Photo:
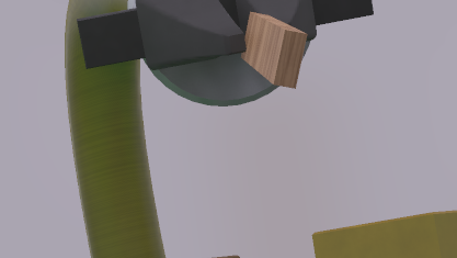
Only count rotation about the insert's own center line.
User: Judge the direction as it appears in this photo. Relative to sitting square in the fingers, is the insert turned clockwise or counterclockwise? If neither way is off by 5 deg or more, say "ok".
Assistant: clockwise
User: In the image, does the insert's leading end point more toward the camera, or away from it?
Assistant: toward
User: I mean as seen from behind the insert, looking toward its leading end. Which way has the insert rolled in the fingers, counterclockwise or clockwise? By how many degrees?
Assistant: counterclockwise, 21 deg
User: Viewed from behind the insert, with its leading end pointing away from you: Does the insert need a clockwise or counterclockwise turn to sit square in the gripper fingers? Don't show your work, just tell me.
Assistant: clockwise
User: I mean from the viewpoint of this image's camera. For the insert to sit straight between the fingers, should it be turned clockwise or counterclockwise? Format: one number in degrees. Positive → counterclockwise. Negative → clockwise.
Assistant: 21
